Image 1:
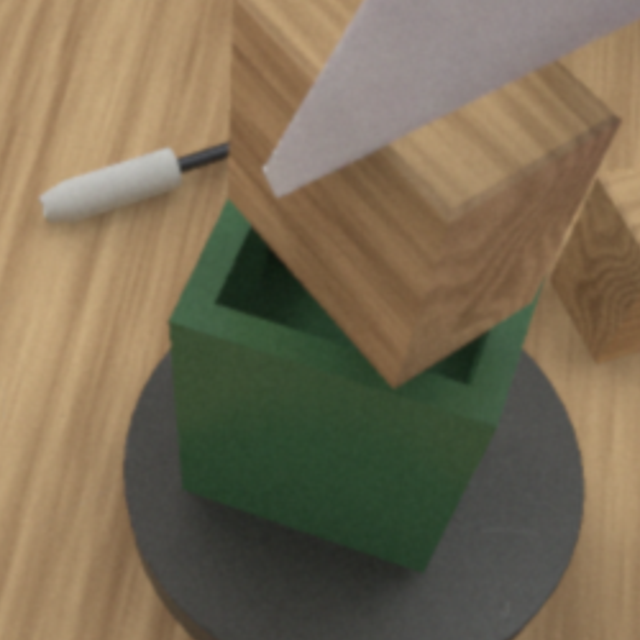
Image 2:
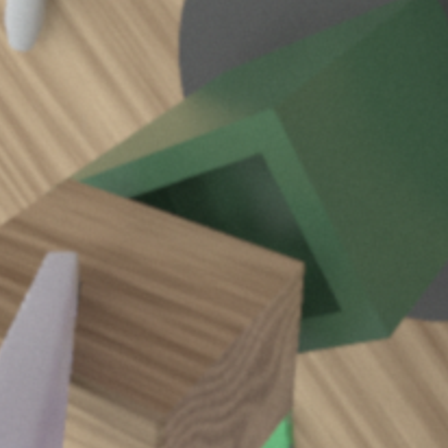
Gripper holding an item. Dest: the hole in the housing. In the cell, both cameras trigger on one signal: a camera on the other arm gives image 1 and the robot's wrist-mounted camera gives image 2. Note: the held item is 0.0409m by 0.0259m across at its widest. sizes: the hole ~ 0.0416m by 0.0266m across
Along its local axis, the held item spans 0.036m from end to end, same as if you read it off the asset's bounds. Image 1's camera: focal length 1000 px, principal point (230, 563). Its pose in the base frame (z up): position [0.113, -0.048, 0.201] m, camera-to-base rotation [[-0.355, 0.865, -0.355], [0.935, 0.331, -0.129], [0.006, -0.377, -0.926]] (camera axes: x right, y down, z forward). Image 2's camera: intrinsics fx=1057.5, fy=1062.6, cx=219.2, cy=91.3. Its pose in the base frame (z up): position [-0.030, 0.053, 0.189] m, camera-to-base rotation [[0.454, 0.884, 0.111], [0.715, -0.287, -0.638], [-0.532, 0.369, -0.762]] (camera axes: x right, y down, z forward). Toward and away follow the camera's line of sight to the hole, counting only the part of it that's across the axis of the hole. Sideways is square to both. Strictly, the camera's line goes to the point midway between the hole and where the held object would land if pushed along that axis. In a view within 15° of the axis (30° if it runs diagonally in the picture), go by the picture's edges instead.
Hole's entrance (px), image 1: (367, 278)
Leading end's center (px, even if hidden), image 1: (375, 251)
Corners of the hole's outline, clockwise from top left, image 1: (272, 179), (516, 252), (471, 386), (213, 303)
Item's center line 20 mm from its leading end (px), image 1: (399, 153)
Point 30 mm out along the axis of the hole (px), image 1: (397, 130)
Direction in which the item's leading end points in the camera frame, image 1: [-0.02, 0.36, 0.93]
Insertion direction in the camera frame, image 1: [-0.01, 0.38, 0.93]
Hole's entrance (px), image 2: (202, 259)
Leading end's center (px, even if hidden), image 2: (181, 287)
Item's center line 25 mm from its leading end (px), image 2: (80, 383)
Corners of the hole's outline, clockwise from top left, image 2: (80, 214), (261, 152), (342, 311), (152, 349)
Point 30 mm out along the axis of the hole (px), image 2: (82, 367)
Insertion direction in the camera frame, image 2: [0.53, -0.37, 0.76]
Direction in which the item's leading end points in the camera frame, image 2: [0.51, -0.37, 0.77]
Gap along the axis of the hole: 7.4 mm
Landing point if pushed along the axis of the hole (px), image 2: (207, 263)
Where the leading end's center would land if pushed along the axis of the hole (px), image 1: (369, 283)
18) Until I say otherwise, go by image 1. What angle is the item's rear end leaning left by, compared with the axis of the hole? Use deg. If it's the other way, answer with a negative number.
-1
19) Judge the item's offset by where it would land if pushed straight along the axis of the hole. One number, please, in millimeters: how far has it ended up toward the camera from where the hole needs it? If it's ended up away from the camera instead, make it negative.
+0.9 mm
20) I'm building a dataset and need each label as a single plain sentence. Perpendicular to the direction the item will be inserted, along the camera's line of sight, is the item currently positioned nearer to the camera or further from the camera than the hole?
It is positioned nearer to the camera.
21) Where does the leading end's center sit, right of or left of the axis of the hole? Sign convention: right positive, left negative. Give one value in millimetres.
0.5
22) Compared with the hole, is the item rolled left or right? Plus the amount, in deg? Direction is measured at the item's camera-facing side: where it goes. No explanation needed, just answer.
Left, 34 degrees
